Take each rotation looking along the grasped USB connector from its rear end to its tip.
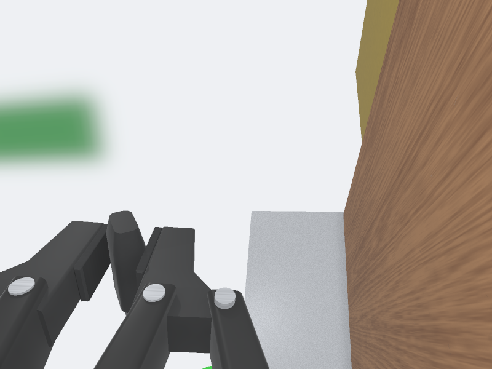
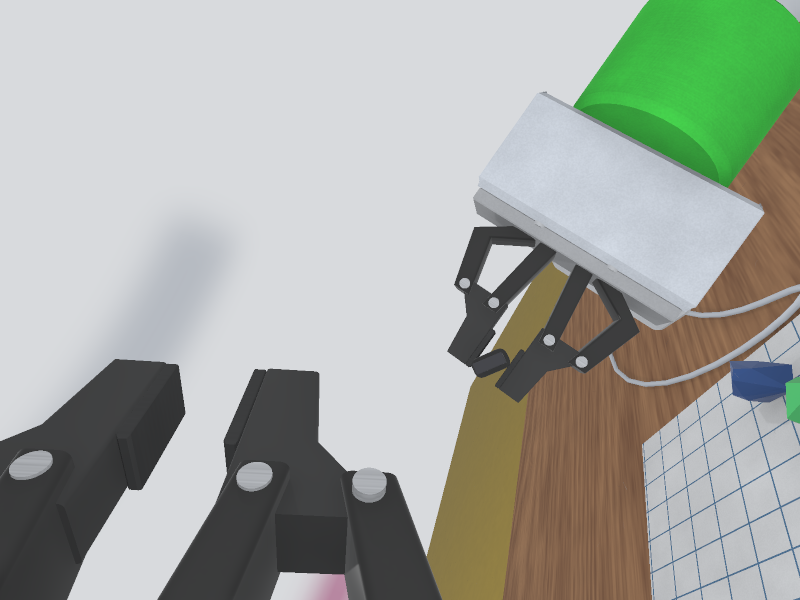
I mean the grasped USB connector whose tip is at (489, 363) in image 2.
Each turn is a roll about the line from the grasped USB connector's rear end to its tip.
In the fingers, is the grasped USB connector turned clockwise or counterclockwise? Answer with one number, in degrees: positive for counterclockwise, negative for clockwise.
30.7
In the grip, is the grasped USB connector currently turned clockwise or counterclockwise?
Counterclockwise
